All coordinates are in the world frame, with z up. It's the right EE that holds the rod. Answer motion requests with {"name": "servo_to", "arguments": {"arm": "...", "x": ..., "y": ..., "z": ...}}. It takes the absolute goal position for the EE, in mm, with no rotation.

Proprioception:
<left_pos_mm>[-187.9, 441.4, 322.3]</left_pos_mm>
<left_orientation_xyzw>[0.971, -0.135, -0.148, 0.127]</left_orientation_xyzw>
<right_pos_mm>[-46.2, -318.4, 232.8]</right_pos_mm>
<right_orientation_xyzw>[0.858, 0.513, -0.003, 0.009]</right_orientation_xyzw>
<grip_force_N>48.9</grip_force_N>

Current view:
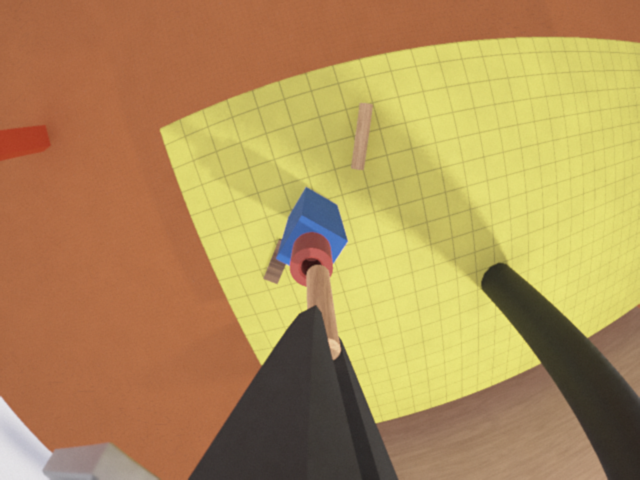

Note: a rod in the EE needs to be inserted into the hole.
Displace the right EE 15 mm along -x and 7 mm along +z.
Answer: {"name": "servo_to", "arguments": {"arm": "right", "x": -61.2, "y": -318.4, "z": 239.8}}
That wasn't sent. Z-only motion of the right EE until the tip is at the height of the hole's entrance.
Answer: {"name": "servo_to", "arguments": {"arm": "right", "x": -46.2, "y": -318.4, "z": 216.0}}
